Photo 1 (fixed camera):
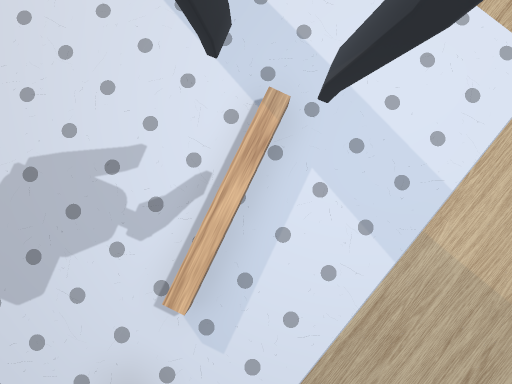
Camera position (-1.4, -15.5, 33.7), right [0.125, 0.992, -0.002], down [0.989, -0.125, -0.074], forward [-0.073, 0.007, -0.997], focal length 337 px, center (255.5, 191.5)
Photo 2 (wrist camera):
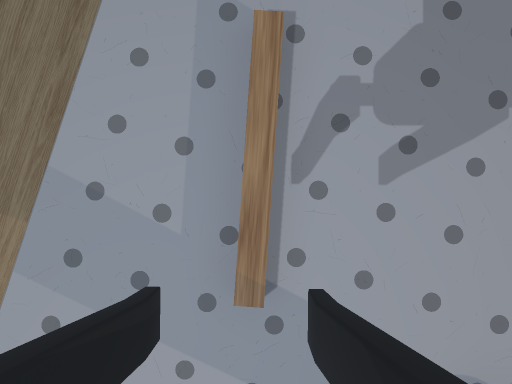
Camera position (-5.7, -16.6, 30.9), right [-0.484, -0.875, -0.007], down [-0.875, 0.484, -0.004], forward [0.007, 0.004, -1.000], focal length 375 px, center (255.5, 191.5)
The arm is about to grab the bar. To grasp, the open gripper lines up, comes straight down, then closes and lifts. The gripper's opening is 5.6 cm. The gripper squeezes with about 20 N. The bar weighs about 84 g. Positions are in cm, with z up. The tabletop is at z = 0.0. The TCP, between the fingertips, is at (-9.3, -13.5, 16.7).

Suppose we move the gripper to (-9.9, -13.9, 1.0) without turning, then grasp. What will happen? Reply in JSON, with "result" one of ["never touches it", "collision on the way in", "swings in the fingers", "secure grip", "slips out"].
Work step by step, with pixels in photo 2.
Open fingertips: (219, 254) and (289, 255)
Their height above the table: 1.0 cm
Way in: clear.
The fingers overlap it by 1.8 cm from their tips.
Width at the pads: 2.2 cm
Once gripped, the pads press on it head-on.
Weight: about 84 g
Center of mass: (258, 160), 7.5 cm horizontally from the middle of where it's gripped
The pads can hold that.
Answer: {"result": "secure grip"}
